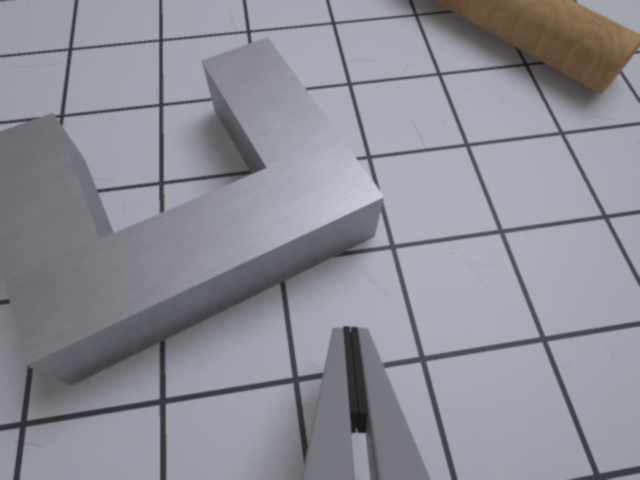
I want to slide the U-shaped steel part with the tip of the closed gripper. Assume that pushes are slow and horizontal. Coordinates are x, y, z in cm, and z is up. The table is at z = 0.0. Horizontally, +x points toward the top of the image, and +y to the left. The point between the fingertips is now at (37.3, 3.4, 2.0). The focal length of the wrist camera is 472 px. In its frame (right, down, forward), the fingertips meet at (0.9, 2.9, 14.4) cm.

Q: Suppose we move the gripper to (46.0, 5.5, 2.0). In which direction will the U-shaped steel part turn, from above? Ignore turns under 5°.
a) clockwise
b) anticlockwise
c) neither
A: b

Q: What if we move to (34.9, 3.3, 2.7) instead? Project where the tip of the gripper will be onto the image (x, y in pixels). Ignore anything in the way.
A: (355, 418)

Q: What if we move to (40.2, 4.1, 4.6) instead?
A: (328, 210)
